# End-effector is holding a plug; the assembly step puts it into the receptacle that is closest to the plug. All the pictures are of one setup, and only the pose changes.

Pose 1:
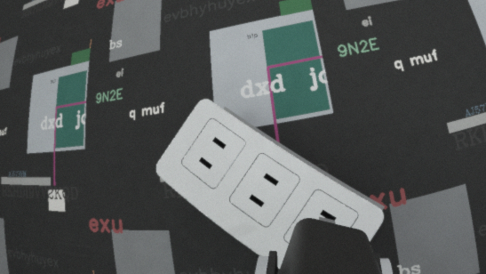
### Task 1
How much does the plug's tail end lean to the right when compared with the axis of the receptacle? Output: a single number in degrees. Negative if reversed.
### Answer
5
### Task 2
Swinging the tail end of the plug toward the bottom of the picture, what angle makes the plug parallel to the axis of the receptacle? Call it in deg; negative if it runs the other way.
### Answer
-18
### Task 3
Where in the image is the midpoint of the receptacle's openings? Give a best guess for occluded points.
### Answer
(320,227)
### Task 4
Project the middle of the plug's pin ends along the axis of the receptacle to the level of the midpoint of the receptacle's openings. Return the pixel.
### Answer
(325,225)
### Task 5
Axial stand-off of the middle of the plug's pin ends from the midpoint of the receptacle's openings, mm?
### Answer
Can't tell exactly when looking along the axis: roughly 23 to 40 mm. A look from the side would help.

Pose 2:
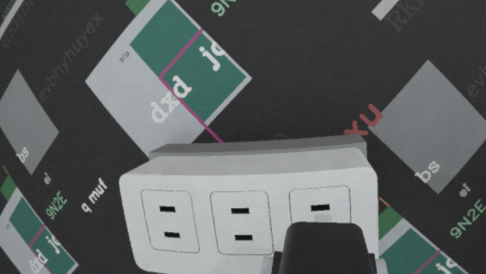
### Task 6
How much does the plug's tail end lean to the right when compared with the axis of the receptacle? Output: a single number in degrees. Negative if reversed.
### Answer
-1
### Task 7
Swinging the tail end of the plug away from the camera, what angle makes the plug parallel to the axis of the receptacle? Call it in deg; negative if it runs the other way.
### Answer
-2
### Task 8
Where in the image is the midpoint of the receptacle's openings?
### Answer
(321,221)
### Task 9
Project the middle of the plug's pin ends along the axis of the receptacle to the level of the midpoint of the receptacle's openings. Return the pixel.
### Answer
(321,221)
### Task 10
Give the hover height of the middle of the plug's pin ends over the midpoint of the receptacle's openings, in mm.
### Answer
8.2 mm

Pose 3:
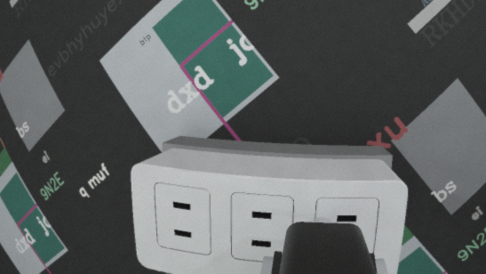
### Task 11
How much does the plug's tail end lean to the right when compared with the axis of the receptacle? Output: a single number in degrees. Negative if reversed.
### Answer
0
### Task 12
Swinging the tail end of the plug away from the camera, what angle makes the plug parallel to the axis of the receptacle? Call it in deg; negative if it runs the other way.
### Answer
0
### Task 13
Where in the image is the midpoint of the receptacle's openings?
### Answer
(345,233)
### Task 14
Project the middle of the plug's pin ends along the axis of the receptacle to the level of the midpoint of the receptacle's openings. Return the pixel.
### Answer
(320,233)
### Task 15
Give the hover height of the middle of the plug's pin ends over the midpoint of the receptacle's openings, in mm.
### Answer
1.0 mm

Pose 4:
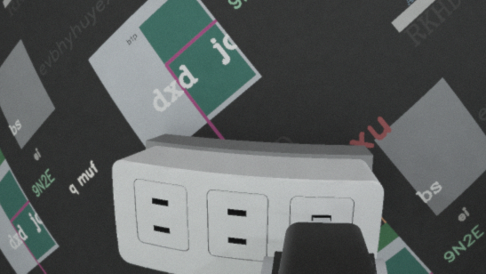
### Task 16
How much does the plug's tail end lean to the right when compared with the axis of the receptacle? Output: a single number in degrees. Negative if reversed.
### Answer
0
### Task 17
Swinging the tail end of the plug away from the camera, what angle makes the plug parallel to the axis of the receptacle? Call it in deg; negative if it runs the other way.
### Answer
0
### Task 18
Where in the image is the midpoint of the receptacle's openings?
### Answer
(320,232)
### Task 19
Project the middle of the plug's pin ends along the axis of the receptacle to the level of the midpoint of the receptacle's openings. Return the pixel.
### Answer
(320,232)
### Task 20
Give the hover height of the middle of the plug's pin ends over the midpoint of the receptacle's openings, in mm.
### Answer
1.2 mm

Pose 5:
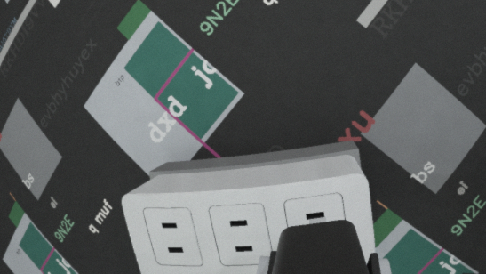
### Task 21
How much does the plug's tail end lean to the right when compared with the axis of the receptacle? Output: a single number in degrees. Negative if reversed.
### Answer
0
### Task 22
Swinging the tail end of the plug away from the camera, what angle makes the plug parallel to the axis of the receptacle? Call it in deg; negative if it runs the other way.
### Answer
0
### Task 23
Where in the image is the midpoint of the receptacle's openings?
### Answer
(317,228)
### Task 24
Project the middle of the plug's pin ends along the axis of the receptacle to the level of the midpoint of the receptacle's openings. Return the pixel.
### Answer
(319,222)
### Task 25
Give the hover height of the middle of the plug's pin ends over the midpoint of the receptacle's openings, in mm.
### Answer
11.6 mm
